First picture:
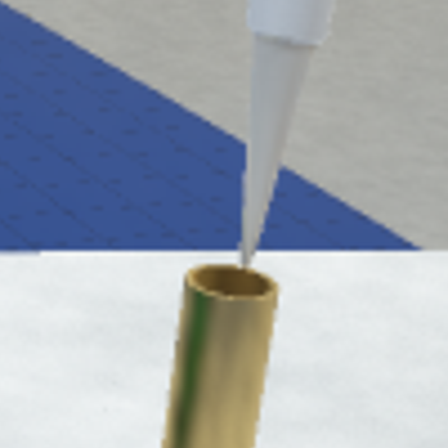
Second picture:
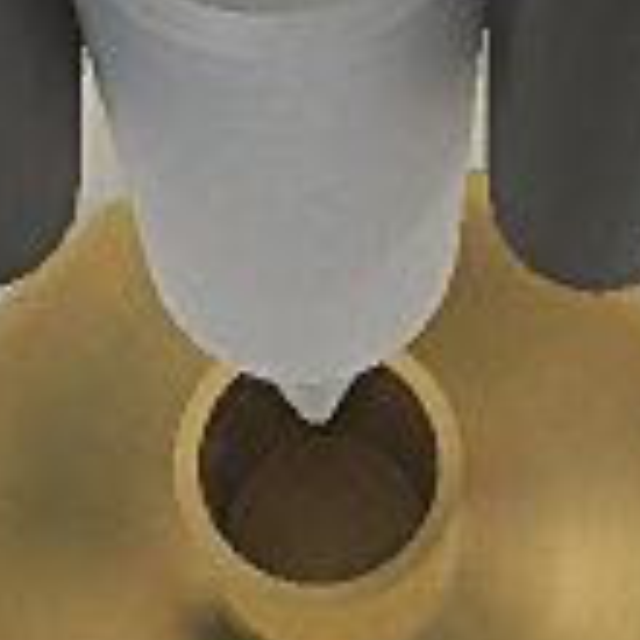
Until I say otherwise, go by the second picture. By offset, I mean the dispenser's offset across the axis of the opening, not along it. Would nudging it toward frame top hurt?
Yes
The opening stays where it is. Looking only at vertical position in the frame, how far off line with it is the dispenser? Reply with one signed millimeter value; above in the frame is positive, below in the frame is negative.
+3.1 mm
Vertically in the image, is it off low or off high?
High
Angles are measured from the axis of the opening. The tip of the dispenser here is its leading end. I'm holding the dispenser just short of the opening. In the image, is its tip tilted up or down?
Down
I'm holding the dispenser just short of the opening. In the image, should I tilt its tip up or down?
Up
